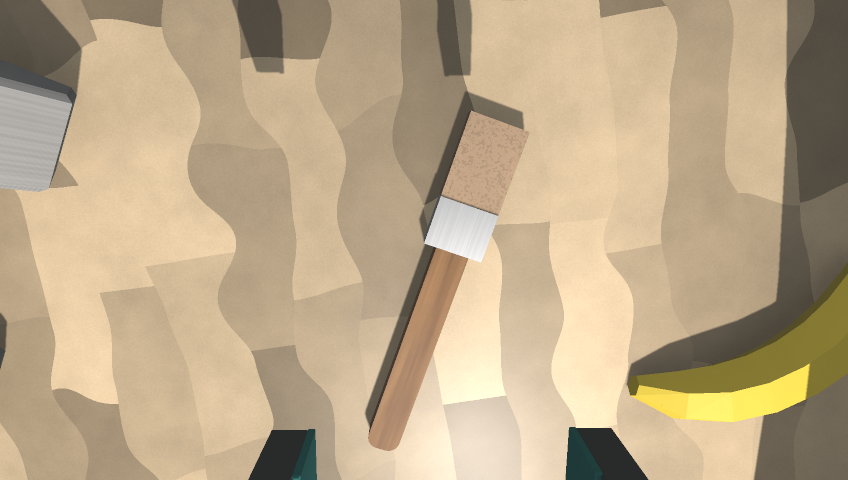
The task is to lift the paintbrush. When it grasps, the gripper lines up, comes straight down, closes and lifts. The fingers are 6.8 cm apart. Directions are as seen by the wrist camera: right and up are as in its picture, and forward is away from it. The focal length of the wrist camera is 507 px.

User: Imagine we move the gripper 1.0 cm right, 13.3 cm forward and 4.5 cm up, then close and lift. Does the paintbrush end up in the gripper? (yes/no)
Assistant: yes
